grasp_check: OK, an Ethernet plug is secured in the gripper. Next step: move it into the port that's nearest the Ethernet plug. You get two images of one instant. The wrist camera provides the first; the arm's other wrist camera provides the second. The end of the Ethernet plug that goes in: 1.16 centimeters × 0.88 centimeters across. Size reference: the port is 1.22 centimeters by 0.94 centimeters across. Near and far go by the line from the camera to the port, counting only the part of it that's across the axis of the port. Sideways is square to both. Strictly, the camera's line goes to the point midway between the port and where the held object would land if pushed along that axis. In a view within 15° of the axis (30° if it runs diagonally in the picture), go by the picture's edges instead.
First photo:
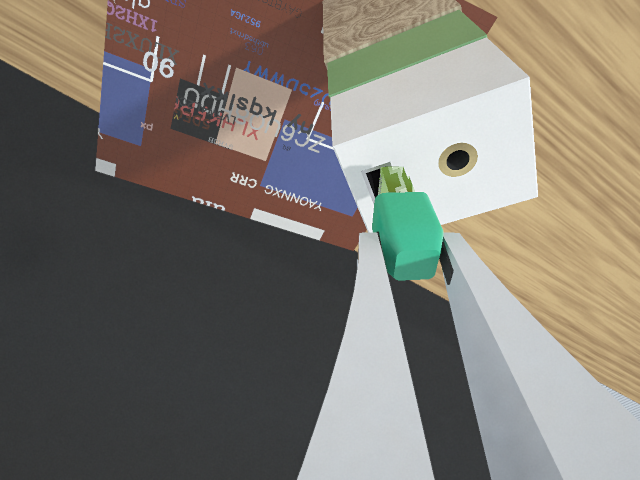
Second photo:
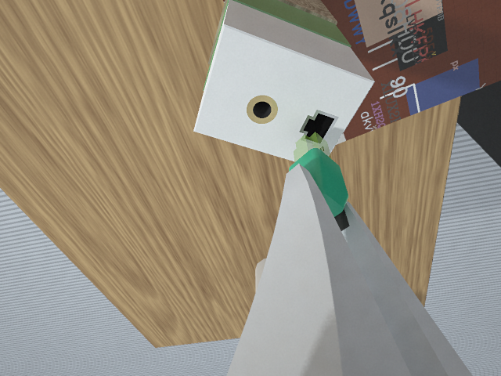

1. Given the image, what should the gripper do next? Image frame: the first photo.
Tilt the Ethernet plug's rear end 2.6 deg to the left, pivoting on its tip. Turn it 21.5 deg anticlockwise, as seen from its rear end. Shift the Ethernet plug 2.5 mm to the left and 5.0 mm away from the viewer. Then slide it straight in.

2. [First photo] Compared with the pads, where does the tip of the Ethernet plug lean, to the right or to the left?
Left

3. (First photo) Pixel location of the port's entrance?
(381, 184)

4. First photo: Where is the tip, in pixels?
(389, 183)

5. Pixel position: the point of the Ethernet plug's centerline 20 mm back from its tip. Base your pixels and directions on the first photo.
(402, 223)

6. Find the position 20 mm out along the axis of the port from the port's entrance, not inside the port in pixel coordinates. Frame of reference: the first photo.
(389, 222)

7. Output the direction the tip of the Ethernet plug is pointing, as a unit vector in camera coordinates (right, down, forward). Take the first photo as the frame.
[-0.05, -0.64, 0.77]

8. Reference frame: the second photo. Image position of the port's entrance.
(319, 128)

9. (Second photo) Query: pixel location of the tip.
(309, 146)

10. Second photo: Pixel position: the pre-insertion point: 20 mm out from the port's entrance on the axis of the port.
(328, 157)

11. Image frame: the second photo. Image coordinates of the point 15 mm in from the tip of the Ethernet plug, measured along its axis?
(314, 168)

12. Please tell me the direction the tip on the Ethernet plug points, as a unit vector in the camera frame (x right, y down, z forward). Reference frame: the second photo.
[0.04, -0.62, 0.78]

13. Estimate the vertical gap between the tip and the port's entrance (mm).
7.5

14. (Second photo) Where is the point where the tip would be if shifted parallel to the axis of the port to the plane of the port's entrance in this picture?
(307, 136)

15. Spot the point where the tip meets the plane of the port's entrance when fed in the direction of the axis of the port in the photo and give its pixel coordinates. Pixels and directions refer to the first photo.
(386, 170)
